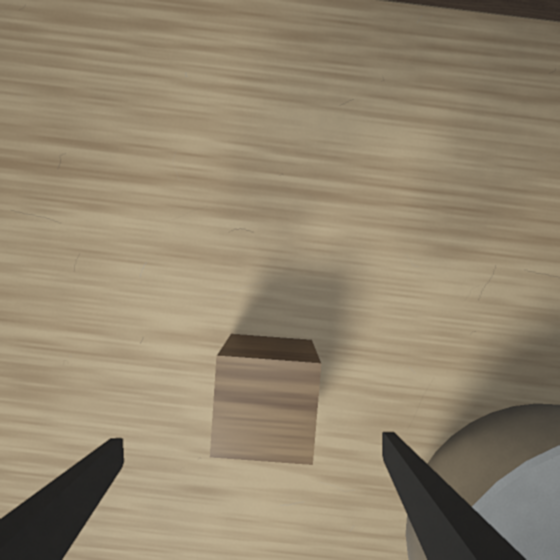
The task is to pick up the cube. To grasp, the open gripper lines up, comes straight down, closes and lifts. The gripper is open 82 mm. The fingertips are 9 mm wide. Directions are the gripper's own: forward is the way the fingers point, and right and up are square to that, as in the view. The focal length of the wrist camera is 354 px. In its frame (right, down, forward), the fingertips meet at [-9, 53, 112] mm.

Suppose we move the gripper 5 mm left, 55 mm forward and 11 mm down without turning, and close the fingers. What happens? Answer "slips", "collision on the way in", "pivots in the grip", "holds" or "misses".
holds
